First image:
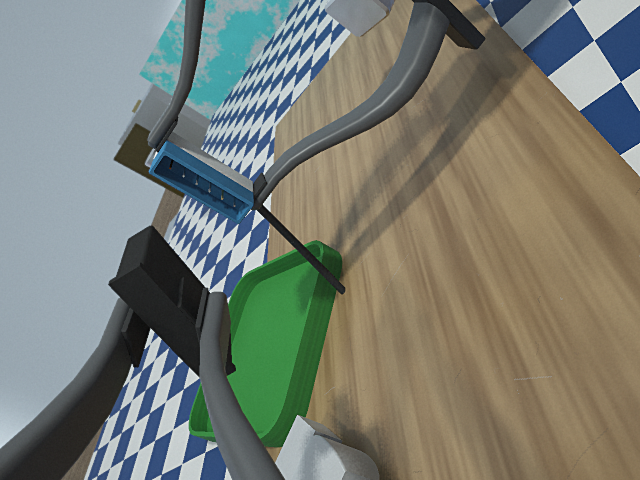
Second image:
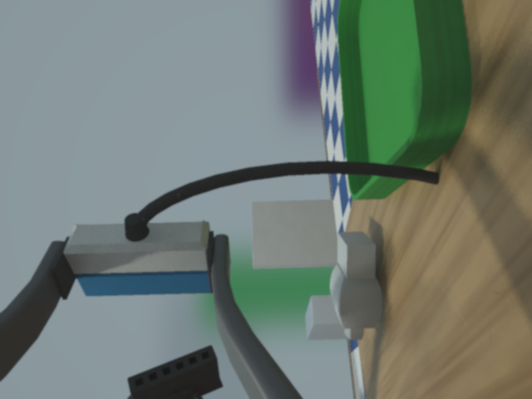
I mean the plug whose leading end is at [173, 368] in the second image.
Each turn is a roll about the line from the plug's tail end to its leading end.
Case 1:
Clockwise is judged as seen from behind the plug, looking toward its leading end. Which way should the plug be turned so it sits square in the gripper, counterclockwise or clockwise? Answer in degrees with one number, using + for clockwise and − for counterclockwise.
27
